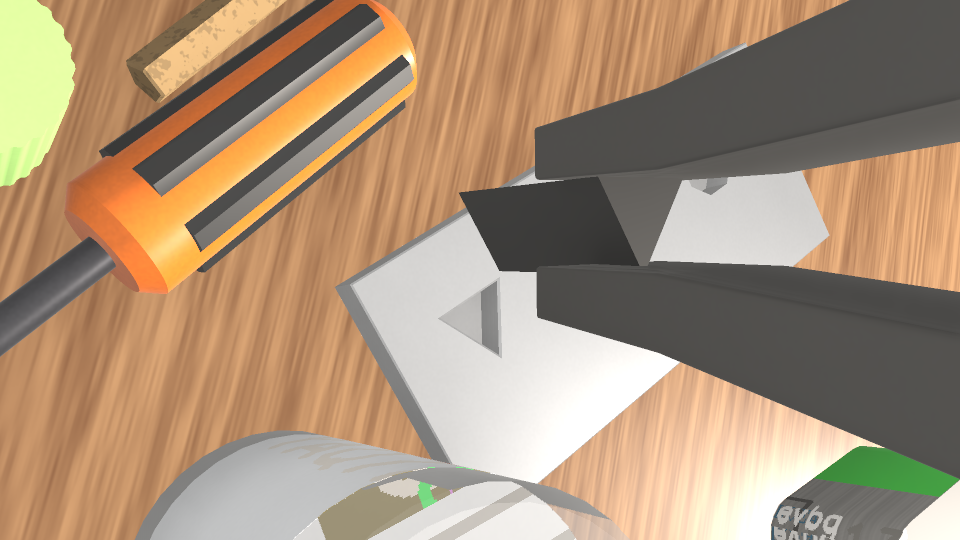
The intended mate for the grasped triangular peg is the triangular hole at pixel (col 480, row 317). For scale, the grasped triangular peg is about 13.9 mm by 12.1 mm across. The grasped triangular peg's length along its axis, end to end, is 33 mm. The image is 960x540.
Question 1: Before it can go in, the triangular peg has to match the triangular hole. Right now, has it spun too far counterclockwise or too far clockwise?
clockwise

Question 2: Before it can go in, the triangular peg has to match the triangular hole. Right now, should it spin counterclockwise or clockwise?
counterclockwise

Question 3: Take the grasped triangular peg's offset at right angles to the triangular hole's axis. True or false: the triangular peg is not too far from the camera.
True

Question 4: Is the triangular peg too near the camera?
Yes

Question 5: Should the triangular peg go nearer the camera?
No

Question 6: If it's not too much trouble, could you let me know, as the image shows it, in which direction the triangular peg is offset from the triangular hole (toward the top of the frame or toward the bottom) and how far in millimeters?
Toward the top of the frame, 16.5 mm

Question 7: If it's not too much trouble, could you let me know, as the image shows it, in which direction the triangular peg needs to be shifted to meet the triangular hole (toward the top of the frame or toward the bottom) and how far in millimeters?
Toward the bottom of the frame, 16.5 mm

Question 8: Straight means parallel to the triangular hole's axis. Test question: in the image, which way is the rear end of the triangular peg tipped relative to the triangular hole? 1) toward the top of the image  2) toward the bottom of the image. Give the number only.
2
